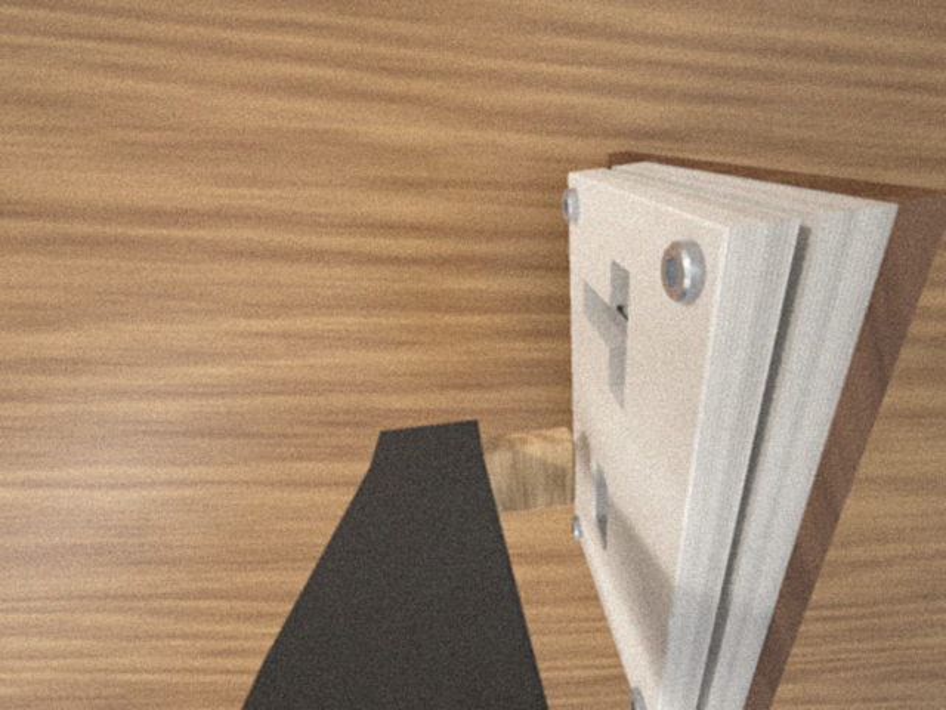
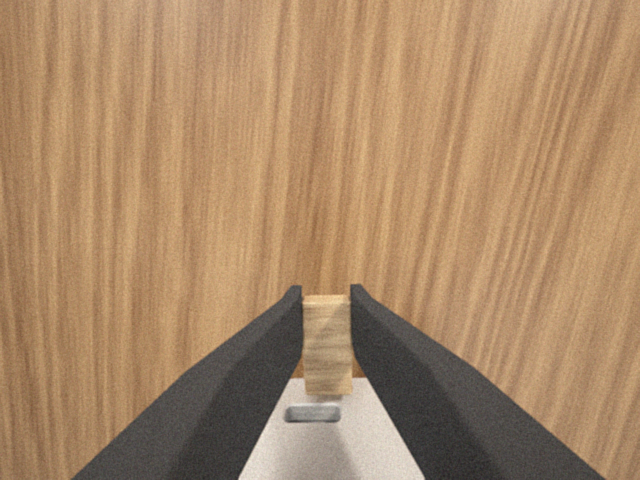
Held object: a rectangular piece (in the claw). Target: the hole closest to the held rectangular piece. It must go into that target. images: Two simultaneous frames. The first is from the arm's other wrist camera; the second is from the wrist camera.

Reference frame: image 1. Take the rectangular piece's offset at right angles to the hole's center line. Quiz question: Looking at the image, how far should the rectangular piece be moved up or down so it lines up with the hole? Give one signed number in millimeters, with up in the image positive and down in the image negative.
-9.4 mm

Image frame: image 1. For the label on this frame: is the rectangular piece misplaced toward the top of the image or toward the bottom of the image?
Top

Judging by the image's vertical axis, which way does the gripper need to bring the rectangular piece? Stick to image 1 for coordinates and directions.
Down
